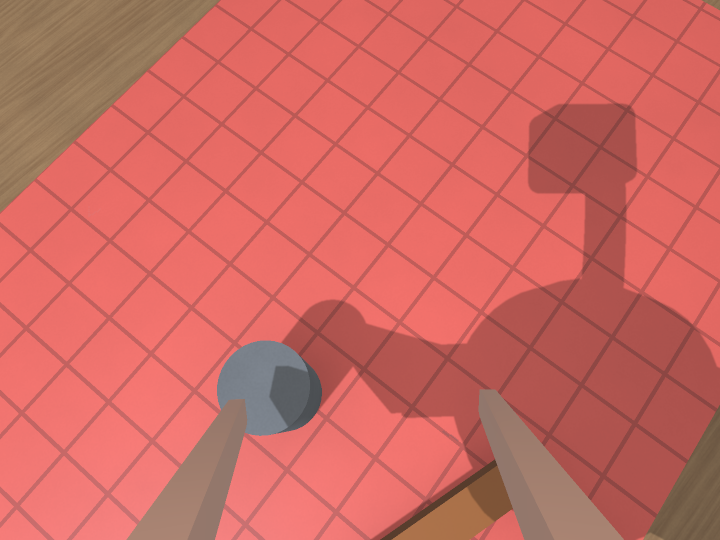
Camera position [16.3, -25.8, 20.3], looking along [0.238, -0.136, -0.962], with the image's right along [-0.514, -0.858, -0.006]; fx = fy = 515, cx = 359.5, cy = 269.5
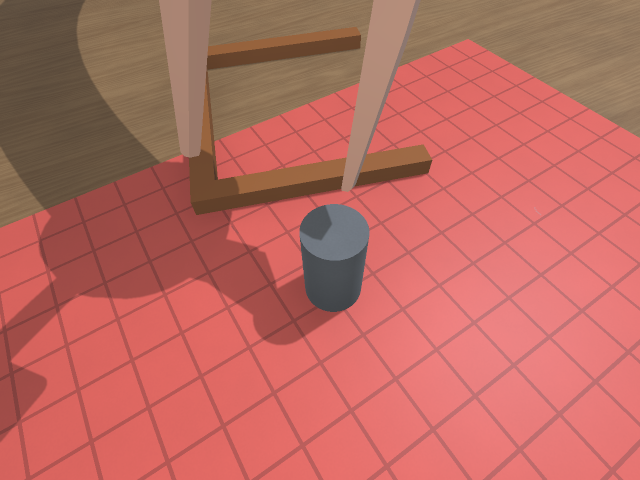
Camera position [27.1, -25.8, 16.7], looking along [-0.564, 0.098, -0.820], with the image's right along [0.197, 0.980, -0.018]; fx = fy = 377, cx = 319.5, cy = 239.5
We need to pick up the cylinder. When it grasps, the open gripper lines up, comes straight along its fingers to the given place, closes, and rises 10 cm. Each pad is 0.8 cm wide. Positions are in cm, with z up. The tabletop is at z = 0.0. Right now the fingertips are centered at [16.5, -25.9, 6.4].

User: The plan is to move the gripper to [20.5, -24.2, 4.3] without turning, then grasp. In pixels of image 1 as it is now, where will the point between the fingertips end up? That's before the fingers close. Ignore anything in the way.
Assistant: [250, 323]

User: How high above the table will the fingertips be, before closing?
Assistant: 4.3 cm

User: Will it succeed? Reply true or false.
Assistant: false

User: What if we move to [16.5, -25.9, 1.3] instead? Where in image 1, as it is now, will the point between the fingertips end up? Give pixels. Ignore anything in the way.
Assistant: [362, 407]

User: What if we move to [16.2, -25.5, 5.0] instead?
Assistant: [354, 423]

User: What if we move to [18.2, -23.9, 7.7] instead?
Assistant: [254, 386]

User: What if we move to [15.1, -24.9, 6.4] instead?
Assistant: [356, 474]

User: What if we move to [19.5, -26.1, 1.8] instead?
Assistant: [324, 333]

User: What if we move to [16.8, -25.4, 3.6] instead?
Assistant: [343, 409]

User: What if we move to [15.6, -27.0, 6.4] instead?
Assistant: [417, 414]

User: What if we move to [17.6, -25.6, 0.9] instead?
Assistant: [341, 387]
